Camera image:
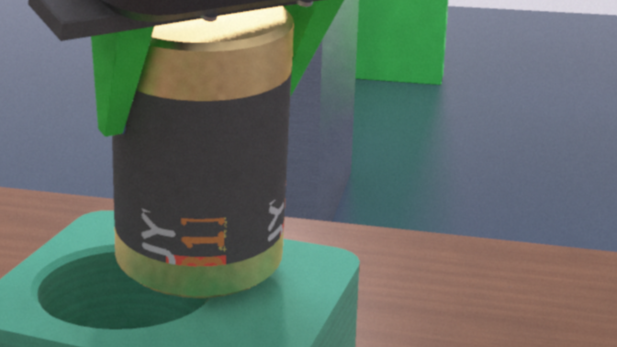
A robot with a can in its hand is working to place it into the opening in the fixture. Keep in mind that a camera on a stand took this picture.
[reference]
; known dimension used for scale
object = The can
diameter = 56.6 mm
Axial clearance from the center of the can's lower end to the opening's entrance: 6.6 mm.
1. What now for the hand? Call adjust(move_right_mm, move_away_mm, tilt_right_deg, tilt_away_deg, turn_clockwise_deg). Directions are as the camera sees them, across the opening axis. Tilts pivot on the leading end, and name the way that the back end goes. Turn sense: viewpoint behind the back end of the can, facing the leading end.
adjust(-25.3, -7.0, -1, 6, 0)
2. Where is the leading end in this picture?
(198, 254)
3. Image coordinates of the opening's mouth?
(124, 283)
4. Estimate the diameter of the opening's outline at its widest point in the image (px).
173
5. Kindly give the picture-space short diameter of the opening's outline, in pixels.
79
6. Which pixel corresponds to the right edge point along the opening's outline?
(210, 281)
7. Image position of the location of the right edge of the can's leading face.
(275, 253)
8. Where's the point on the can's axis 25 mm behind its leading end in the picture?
(199, 189)
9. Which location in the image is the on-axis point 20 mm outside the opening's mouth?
(122, 228)
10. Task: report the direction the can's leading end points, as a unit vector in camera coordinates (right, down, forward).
[-0.01, 0.91, 0.41]
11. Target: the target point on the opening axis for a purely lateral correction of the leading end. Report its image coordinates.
(123, 265)
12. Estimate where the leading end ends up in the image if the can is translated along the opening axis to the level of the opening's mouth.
(198, 271)
